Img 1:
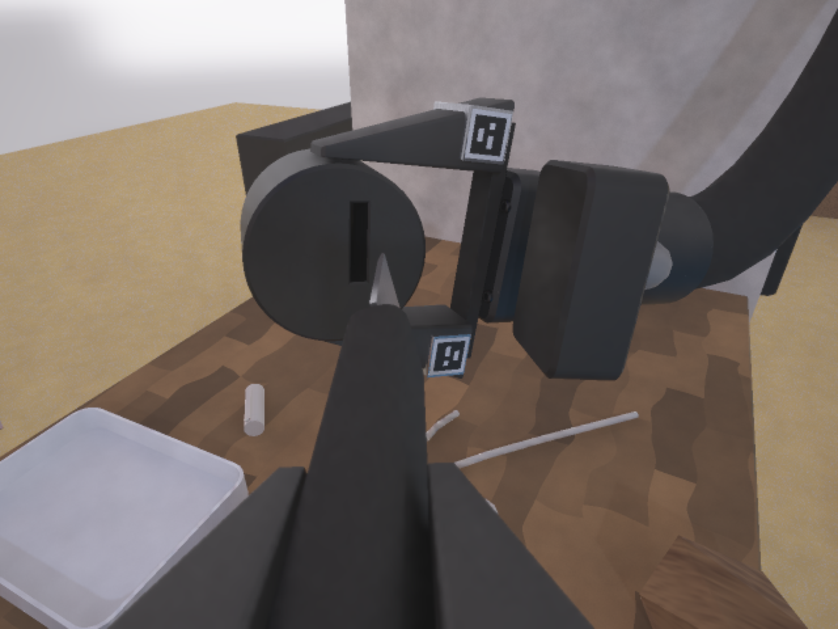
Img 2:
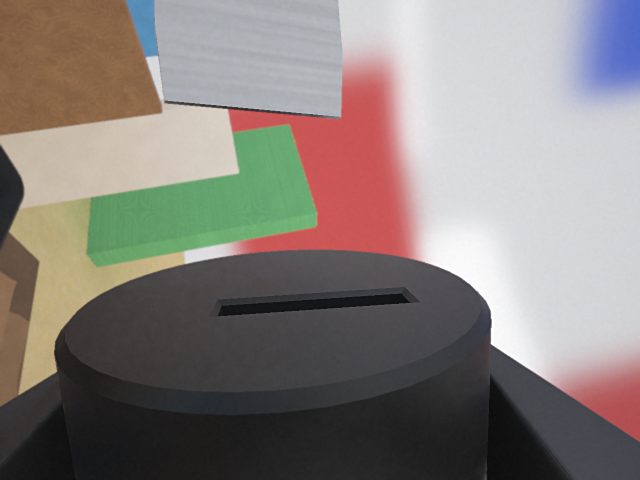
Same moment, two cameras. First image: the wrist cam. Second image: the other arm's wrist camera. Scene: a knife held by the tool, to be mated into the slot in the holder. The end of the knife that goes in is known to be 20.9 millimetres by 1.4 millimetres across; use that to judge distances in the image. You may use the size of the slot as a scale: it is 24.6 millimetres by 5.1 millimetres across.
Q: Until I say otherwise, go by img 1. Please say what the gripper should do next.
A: Swing the knife's tail end 17° right, pivoting on its tip. Turn it 17° clockwise, as seen from its tail end. Move the knife 3.8 mm left and 5.5 mm up in the image. Then push it straight in.
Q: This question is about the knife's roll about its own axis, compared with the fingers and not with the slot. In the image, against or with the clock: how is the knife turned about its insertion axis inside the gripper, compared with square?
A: against the clock
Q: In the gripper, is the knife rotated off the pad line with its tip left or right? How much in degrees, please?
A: 1° right
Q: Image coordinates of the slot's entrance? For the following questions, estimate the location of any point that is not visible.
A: (359, 244)
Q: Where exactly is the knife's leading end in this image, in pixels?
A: (392, 286)
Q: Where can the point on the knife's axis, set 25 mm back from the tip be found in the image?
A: (388, 325)
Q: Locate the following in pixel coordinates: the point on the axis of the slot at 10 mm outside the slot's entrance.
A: (367, 253)
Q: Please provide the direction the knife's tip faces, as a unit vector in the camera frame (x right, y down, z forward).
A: [0.01, -0.39, 0.92]
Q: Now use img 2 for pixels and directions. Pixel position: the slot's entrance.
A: (314, 300)
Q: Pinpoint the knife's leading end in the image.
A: (258, 110)
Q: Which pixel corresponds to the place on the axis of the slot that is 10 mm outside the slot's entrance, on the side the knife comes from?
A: (310, 224)
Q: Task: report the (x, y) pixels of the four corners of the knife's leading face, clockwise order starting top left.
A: (166, 100), (339, 116), (337, 119), (165, 103)
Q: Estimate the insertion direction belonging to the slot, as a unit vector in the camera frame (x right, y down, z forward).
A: [0.05, 0.98, 0.18]
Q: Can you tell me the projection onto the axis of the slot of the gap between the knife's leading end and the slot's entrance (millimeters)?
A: 23.5
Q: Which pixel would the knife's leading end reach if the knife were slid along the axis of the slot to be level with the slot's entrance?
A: (272, 315)
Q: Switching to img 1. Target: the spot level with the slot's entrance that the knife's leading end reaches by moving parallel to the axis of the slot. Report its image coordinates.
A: (372, 260)
